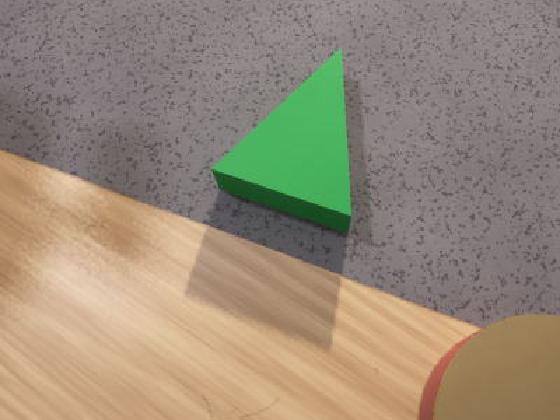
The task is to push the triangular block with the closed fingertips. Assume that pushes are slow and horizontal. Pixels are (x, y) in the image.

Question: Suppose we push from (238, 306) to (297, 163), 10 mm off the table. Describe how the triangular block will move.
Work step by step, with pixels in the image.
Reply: In the image, it goes mostly up.
The center of mass is at (303, 150).
The push's line passes through the center of mass.
Pushing up, through the center of mass, slides it with almost no turn.
Answer: It slides along with almost no turn.
